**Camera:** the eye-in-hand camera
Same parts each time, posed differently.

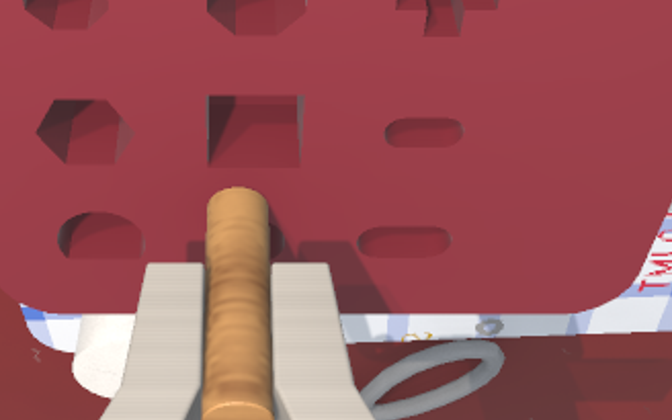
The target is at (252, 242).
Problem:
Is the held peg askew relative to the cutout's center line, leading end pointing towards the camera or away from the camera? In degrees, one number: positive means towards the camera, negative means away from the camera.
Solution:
0
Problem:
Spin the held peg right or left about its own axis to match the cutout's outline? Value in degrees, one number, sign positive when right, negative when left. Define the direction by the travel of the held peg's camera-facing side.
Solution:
-3
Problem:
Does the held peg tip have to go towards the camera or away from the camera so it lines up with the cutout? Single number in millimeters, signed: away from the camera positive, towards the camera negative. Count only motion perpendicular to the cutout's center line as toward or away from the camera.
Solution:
6.6
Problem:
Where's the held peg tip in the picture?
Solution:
(237, 207)

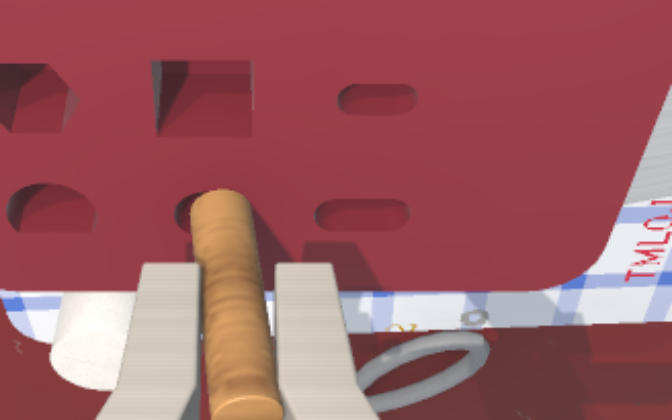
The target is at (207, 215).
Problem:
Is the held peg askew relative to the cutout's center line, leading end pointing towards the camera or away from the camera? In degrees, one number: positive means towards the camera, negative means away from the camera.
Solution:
-2
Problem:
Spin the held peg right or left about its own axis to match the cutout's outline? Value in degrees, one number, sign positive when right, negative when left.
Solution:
0
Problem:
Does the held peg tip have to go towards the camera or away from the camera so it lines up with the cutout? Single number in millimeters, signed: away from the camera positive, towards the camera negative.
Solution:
1.4
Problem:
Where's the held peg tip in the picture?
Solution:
(220, 211)

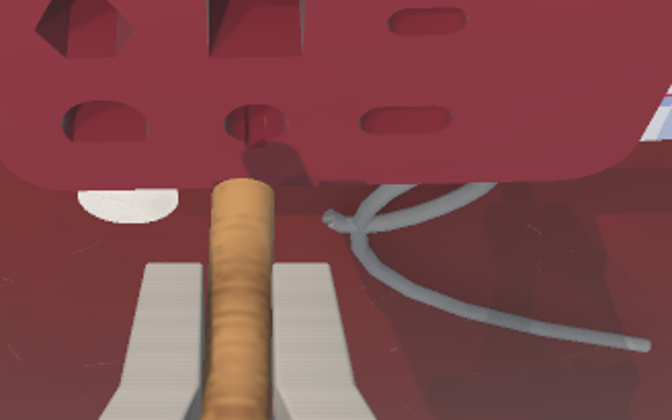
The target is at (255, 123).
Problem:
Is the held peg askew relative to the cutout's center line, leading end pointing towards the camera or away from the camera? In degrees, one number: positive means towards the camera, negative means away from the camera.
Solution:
2
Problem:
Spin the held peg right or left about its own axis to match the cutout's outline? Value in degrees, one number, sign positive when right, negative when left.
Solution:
-1
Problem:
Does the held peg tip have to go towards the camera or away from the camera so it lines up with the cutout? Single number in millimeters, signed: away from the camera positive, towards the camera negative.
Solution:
2.8
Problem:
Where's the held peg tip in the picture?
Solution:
(243, 193)

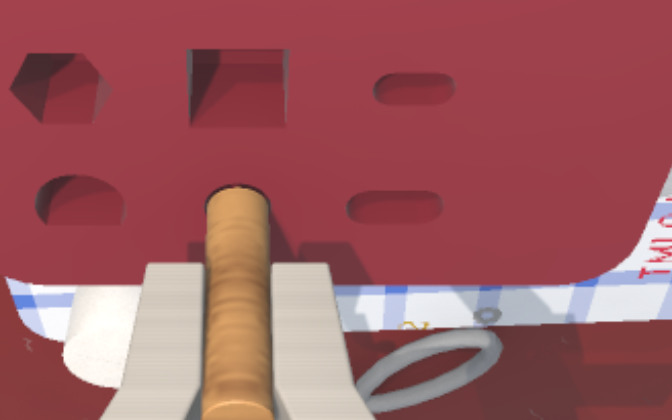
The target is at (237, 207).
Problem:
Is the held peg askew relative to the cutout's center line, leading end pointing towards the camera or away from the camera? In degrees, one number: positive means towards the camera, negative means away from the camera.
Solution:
0
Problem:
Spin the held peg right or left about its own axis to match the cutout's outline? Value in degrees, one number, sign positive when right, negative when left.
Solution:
0
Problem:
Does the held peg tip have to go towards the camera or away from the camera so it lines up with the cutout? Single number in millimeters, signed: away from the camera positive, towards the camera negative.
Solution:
0.0
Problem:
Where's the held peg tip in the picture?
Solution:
(237, 208)

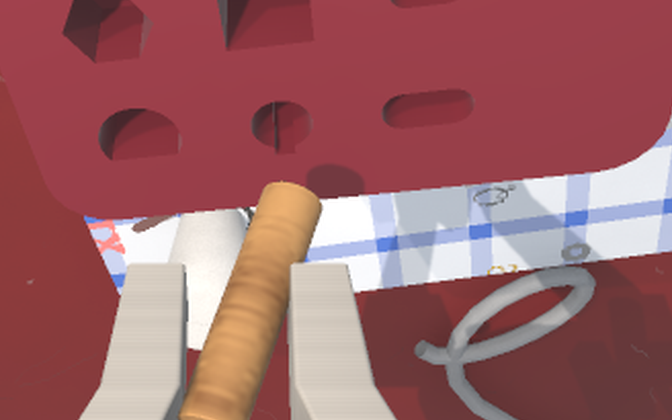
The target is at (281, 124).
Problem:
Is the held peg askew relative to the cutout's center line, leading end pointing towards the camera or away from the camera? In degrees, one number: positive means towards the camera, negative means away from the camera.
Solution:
11
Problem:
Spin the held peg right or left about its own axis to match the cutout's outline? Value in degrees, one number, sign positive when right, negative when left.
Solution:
-8
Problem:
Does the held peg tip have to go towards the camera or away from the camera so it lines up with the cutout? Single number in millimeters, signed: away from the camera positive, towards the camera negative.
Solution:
2.9
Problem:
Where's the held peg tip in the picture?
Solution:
(292, 199)

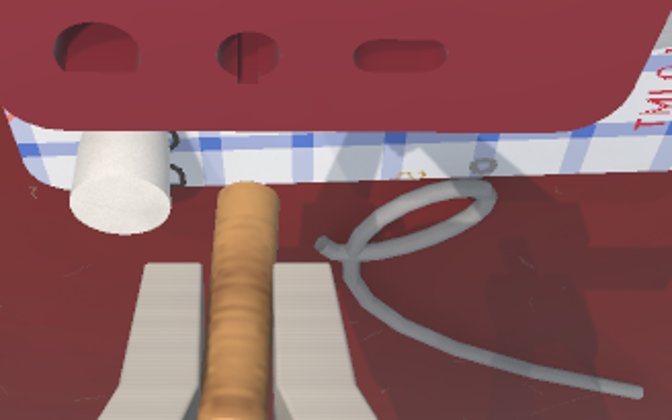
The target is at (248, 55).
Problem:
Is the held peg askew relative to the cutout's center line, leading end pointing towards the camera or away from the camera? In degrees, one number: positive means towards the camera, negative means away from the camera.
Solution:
0
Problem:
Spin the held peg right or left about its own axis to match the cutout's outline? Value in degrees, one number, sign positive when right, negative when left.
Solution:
0
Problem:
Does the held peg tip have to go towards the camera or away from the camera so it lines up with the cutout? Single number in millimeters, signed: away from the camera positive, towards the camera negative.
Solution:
-5.0
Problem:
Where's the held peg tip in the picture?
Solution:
(248, 199)

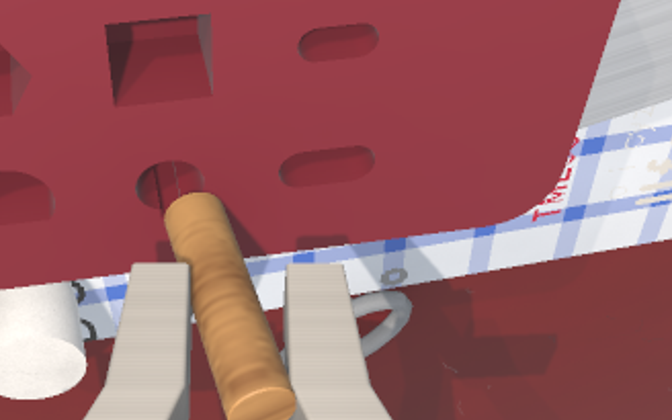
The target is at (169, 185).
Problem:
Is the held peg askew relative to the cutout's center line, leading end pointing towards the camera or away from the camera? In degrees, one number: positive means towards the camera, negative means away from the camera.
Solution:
-3
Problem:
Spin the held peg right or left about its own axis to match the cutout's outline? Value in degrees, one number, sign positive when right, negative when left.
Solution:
19
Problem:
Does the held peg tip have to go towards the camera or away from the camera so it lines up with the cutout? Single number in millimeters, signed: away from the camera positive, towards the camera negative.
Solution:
-5.0
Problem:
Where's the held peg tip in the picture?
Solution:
(193, 214)

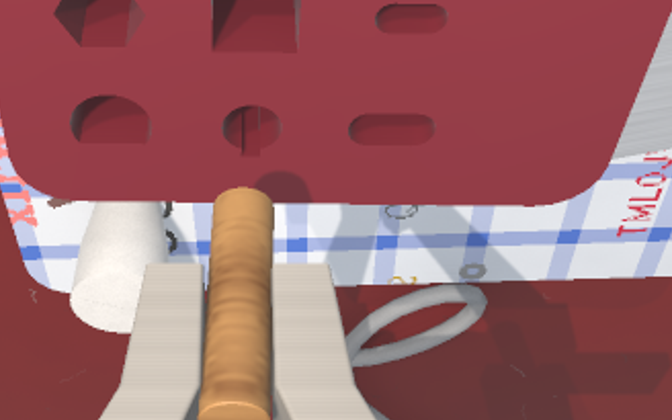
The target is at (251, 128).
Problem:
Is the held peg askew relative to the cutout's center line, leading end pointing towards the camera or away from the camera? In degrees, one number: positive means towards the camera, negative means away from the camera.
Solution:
-1
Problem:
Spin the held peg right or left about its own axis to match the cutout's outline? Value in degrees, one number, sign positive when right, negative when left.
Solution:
1
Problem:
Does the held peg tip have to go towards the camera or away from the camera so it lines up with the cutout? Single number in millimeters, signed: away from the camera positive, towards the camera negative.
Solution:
3.9
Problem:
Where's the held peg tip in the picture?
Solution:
(243, 208)
